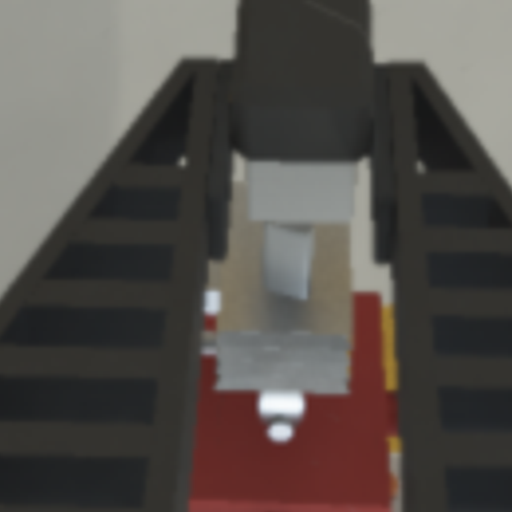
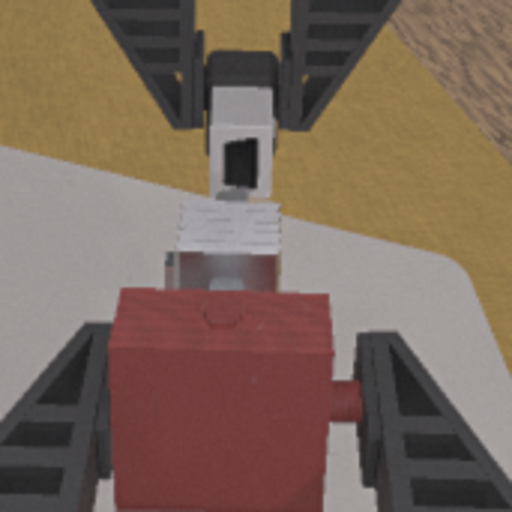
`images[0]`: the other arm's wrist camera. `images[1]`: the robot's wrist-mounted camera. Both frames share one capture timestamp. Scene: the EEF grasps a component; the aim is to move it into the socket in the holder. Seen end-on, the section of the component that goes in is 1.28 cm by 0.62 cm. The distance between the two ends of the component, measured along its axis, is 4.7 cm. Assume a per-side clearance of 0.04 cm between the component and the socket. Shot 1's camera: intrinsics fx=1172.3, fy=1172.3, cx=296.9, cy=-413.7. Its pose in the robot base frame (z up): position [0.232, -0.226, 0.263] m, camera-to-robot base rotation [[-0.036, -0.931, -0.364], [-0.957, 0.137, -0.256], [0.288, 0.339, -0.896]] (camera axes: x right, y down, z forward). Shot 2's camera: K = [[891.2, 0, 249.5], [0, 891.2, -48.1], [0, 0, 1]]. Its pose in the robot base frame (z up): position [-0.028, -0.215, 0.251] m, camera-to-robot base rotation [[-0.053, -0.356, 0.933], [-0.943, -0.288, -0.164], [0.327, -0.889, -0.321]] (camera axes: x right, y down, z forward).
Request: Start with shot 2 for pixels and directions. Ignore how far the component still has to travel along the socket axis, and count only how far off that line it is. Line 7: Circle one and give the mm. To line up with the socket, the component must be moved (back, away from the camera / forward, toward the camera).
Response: Forward, toward the camera, 1.8 mm
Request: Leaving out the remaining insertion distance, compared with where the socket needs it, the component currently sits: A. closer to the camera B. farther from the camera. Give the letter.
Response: B
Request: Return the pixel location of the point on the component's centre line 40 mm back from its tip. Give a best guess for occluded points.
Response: [222, 392]
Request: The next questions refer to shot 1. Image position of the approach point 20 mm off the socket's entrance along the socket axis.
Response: [300, 246]
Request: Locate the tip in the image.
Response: [289, 191]
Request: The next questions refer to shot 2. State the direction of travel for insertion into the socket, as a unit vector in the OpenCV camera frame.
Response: [0.00, -0.49, 0.87]
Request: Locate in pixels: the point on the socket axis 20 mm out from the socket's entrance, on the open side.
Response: [239, 244]
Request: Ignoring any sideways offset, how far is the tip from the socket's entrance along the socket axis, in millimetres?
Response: 11.2 mm
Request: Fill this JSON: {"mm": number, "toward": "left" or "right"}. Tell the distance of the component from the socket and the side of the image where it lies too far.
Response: {"mm": 1.5, "toward": "left"}
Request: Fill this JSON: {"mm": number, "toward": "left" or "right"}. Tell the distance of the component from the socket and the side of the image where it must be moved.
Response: {"mm": 1.5, "toward": "right"}
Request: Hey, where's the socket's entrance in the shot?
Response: [240, 164]
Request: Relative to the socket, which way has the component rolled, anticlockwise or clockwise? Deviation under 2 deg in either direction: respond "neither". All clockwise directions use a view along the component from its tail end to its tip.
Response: neither
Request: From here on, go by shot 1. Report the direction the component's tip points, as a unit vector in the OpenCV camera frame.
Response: [0.03, -0.93, -0.36]
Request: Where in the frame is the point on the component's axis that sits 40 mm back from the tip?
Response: [280, 404]
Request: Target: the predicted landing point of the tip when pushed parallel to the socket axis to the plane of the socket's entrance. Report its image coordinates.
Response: [289, 135]
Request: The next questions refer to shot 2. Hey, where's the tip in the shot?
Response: [231, 214]
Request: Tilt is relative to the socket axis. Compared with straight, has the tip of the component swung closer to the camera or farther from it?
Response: farther
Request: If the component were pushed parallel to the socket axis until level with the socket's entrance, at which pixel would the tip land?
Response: [232, 171]
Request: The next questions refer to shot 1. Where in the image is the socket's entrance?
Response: [301, 149]
